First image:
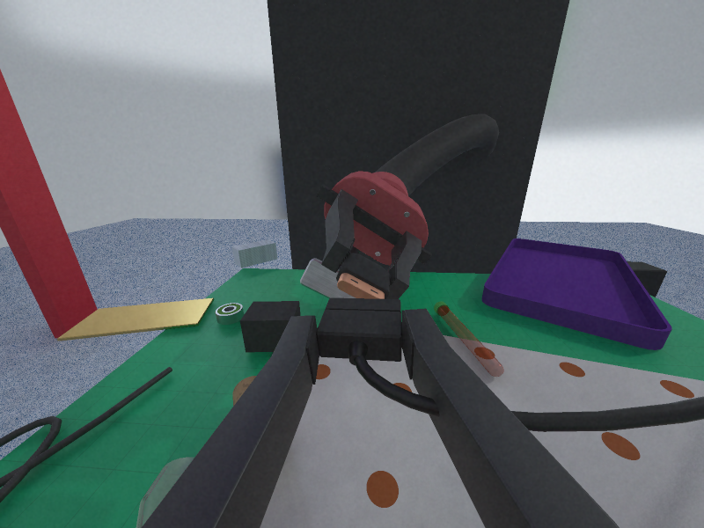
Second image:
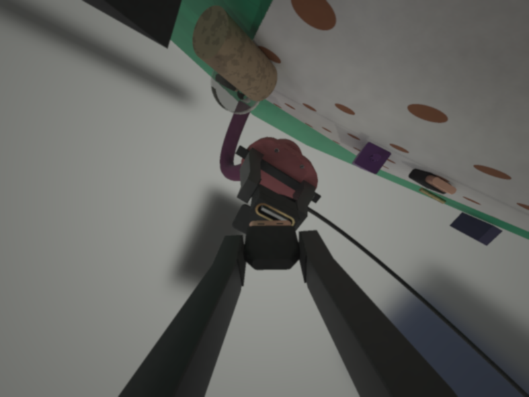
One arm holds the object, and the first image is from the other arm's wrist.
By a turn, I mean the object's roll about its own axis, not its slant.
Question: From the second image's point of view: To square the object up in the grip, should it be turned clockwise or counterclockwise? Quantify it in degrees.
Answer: 3.5° counterclockwise

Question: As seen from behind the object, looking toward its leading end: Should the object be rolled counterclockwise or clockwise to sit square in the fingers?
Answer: counterclockwise
